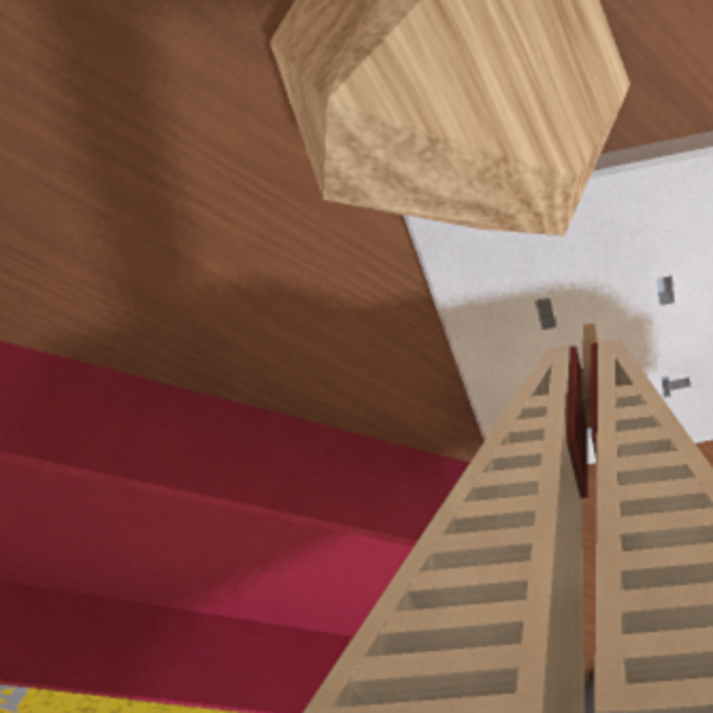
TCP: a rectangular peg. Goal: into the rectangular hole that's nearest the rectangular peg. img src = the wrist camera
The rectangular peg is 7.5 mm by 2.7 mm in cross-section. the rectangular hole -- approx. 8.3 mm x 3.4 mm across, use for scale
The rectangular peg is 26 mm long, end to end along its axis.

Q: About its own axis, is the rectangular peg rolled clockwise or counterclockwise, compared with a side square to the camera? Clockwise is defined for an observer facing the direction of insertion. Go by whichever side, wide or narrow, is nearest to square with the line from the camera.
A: counterclockwise
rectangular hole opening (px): [546, 314]
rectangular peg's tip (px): [591, 337]
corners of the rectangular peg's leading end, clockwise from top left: [582, 324], [594, 322], [599, 350], [588, 352]
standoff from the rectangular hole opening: 9.8 mm
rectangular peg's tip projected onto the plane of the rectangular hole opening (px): [586, 313]
